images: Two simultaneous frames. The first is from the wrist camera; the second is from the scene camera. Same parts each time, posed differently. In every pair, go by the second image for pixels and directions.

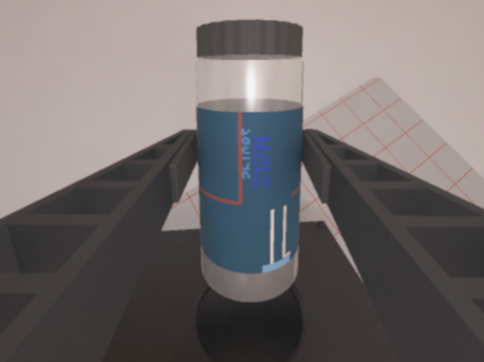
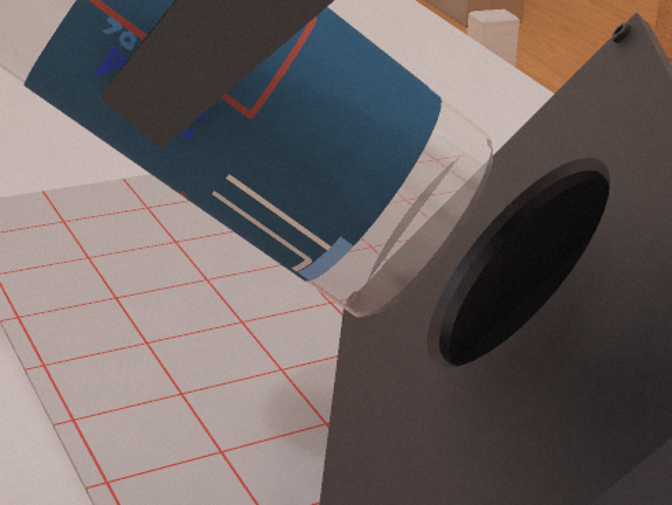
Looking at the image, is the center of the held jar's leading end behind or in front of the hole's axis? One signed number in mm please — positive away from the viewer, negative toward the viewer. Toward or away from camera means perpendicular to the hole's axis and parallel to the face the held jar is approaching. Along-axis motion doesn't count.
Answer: 3.4

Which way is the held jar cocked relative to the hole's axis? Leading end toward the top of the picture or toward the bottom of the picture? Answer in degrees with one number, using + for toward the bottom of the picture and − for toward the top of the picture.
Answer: -3

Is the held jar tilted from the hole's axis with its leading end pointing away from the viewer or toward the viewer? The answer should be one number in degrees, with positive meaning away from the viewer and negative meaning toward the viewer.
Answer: -1

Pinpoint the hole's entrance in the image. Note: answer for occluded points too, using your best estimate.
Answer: (514, 260)

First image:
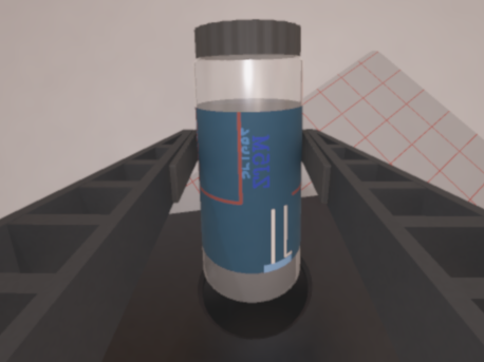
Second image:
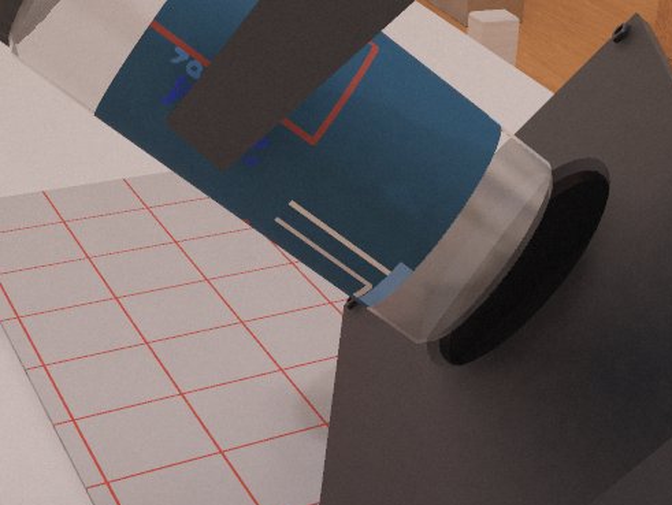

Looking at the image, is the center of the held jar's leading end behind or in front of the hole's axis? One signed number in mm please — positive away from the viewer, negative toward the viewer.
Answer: 0.4

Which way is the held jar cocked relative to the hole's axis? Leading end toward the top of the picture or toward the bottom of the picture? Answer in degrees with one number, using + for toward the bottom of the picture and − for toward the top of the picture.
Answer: -3

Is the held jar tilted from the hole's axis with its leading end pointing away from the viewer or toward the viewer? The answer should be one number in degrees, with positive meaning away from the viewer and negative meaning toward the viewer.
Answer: -5

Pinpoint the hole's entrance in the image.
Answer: (514, 260)

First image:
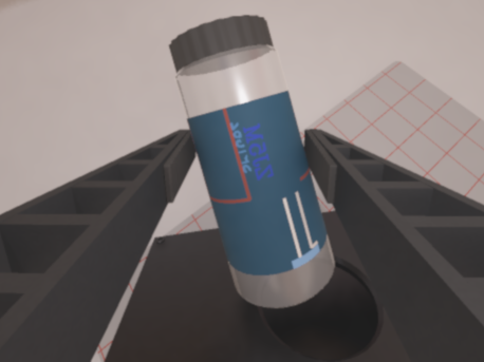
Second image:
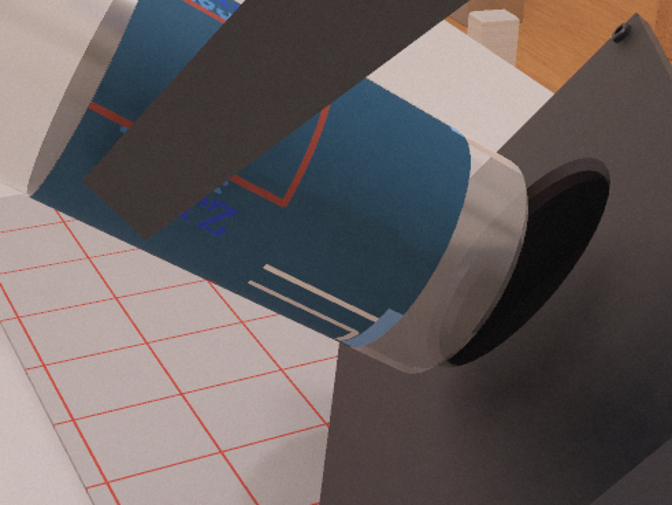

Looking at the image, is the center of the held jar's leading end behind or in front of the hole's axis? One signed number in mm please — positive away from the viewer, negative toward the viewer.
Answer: -11.3

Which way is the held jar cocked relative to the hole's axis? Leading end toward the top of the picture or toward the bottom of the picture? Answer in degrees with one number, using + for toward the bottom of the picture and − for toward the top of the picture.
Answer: -10

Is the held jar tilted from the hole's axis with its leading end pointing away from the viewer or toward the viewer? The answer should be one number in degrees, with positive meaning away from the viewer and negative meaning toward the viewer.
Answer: 6

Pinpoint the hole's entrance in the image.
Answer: (514, 260)
